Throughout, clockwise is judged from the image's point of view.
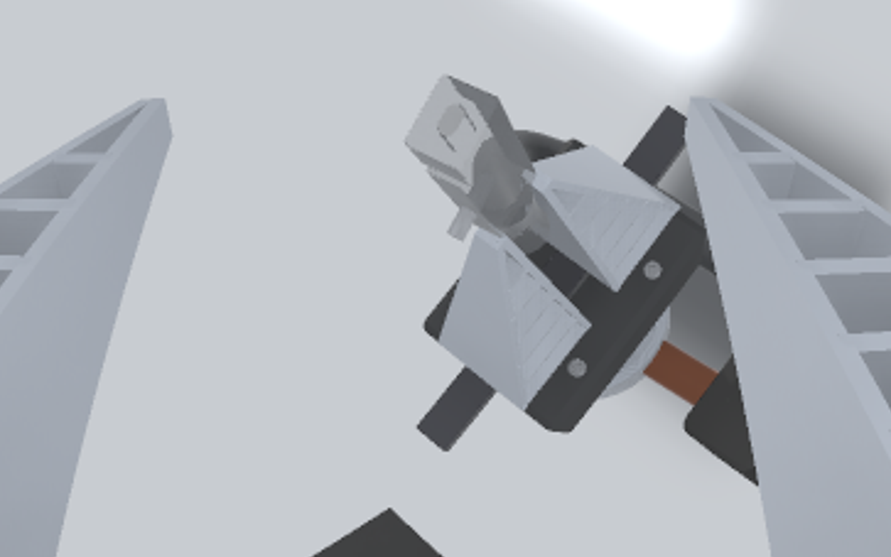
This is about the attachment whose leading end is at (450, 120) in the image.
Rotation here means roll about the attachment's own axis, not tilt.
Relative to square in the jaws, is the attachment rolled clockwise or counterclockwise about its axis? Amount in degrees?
counterclockwise, 10.3°

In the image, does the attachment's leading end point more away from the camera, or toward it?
toward
